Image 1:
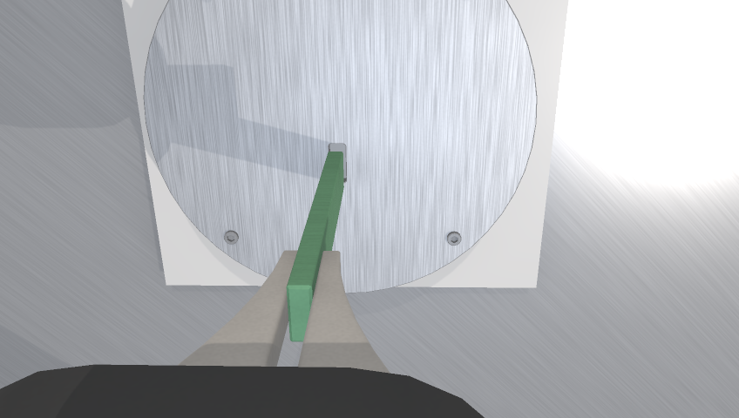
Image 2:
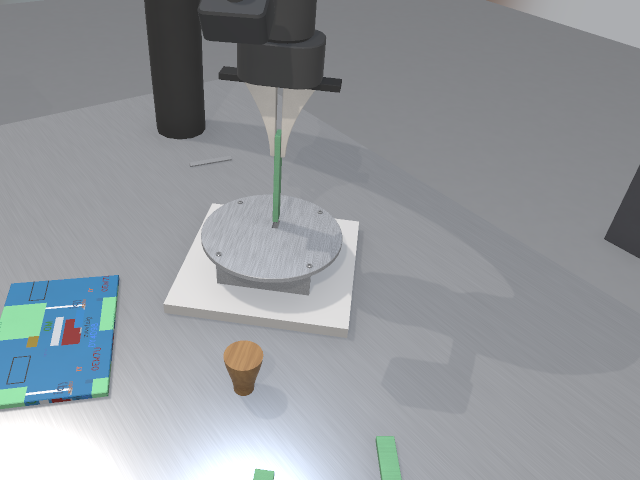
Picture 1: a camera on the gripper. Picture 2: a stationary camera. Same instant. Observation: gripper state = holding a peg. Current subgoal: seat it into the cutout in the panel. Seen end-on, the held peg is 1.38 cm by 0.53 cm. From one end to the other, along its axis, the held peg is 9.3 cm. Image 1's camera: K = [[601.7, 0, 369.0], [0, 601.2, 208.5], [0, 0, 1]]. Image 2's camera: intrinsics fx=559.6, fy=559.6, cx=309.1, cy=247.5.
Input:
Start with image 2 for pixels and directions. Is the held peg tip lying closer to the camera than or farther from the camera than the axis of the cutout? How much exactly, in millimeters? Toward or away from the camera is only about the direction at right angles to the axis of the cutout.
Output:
Farther, 0.3 mm
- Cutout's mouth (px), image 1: [337, 163]
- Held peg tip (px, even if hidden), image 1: [336, 169]
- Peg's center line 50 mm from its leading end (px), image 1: [321, 229]
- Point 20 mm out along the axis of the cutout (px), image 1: [332, 182]
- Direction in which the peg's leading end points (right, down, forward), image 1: [0.03, -0.39, 0.92]
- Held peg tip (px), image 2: [276, 218]
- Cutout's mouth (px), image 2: [276, 223]
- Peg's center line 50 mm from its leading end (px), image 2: [277, 174]
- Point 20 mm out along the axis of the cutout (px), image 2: [276, 207]
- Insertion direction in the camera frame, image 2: [-0.06, 0.79, 0.61]
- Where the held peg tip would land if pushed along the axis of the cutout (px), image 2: [276, 223]
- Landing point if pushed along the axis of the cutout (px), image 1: [337, 164]
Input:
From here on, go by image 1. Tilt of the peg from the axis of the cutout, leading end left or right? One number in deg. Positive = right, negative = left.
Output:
0
